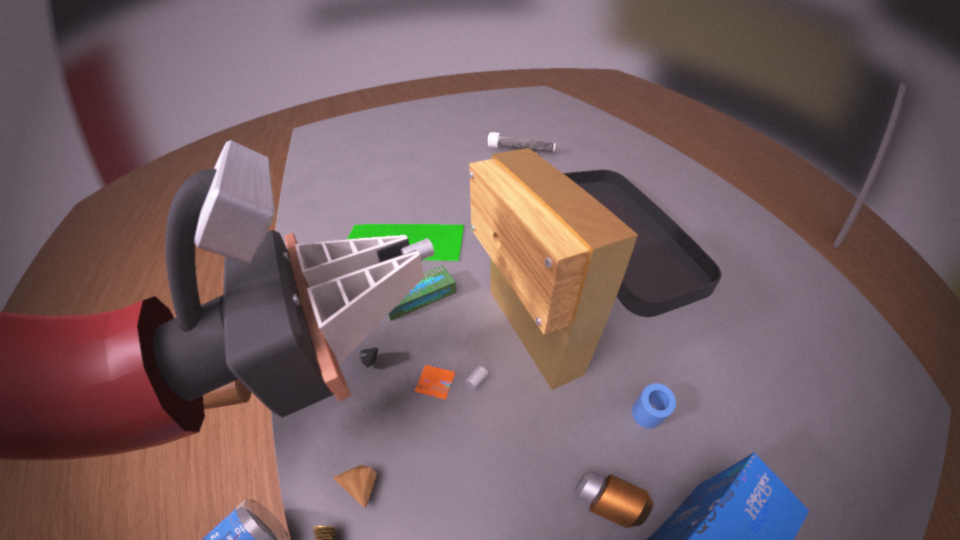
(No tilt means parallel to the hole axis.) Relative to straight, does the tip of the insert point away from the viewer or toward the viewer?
away
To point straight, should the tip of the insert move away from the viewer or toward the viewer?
toward
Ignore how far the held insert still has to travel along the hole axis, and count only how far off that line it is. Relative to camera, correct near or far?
Far
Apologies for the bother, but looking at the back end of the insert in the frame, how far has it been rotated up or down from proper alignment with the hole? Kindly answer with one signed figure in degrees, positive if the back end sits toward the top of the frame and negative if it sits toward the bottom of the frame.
-6°
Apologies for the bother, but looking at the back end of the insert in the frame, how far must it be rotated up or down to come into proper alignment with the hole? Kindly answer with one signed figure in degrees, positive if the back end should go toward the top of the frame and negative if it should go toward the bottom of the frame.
+6°
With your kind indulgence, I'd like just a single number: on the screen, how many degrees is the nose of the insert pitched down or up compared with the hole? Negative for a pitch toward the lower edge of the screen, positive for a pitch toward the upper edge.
+6°
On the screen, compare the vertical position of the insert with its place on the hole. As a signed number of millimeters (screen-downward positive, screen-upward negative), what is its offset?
-6 mm
